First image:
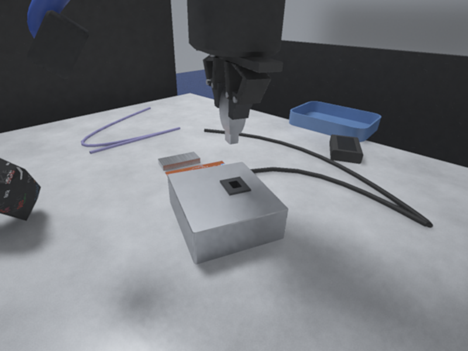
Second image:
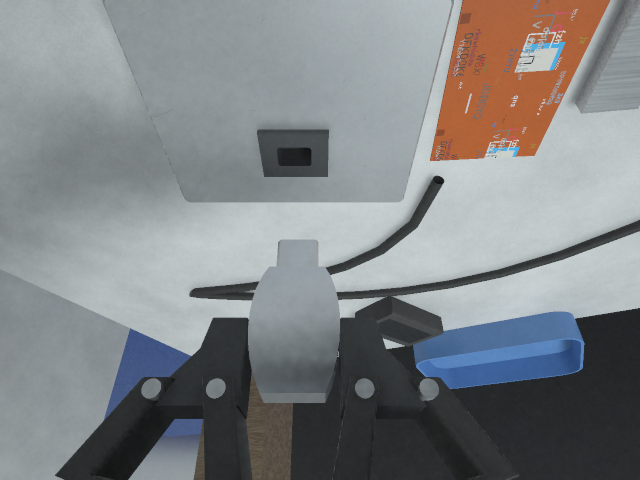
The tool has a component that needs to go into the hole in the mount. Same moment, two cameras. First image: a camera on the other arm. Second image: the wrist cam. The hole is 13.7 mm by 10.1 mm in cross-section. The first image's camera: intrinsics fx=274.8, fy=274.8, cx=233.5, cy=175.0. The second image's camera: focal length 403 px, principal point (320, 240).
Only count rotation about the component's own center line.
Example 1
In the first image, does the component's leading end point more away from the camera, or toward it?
away
